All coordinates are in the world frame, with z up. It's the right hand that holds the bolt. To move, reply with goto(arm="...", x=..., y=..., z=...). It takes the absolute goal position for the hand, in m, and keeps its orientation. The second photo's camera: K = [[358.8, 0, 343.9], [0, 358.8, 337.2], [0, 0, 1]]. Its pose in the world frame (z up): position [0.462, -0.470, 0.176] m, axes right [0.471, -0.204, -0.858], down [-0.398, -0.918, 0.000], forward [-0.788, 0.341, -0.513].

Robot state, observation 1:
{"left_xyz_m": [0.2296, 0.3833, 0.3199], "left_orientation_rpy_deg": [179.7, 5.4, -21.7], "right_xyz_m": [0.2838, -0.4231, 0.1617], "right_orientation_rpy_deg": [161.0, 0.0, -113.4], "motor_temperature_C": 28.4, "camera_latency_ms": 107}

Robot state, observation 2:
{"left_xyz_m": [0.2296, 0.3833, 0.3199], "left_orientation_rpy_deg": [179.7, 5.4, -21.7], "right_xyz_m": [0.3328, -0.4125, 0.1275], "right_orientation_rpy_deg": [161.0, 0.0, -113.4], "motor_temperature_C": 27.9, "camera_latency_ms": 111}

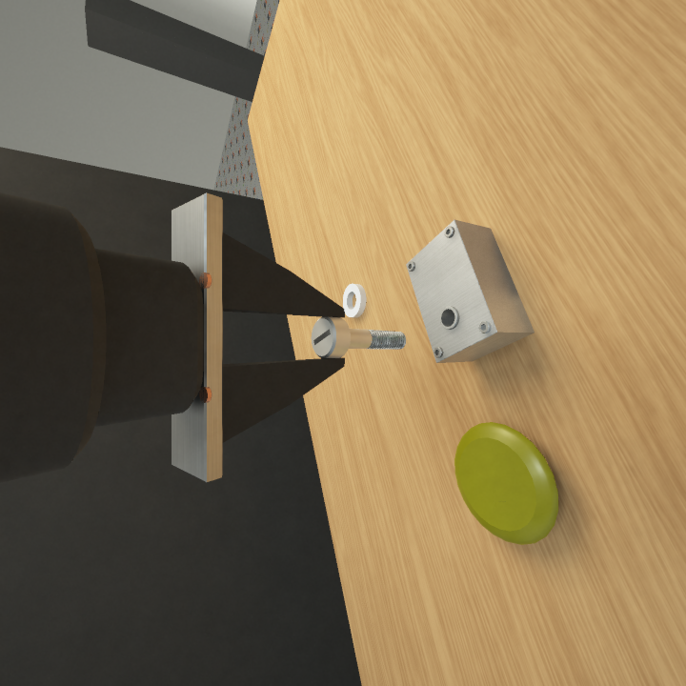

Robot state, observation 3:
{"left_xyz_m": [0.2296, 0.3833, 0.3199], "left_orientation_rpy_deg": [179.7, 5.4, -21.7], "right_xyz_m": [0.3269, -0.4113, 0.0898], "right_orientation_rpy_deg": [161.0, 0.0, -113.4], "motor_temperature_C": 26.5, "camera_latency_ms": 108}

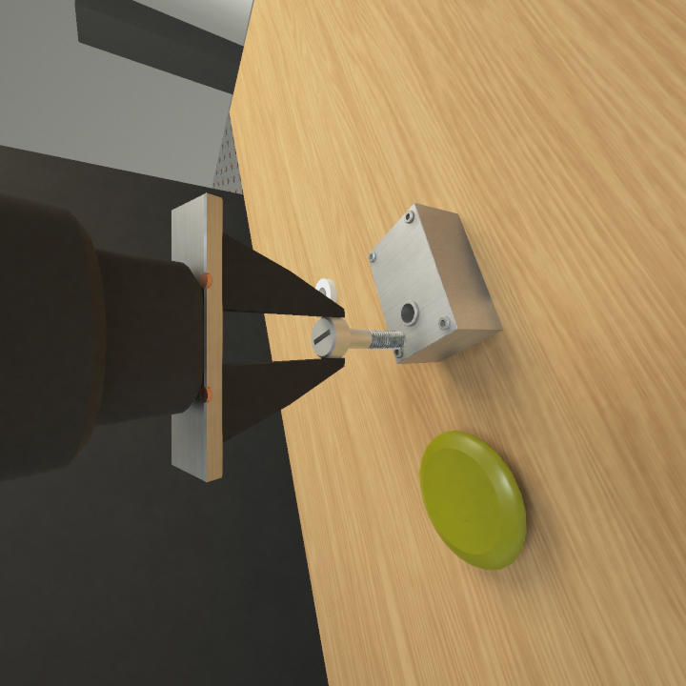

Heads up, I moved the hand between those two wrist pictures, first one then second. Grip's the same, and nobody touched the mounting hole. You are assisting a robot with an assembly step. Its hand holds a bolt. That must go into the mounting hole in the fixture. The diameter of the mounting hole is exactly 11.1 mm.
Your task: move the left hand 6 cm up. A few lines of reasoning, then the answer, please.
Now at [0.2296, 0.3833, 0.3199]
Move by [0.0000, 0.0000, 0.0600]
x: 0.2296 + 0.0000 = 0.2296
y: 0.3833 + 0.0000 = 0.3833
z: 0.3199 + 0.0600 = 0.3799
So: goto(arm="left", x=0.2296, y=0.3833, z=0.3799)
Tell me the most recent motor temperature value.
26.5 C
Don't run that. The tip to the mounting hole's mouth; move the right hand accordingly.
goto(arm="right", x=0.3324, y=-0.3973, z=0.0838)
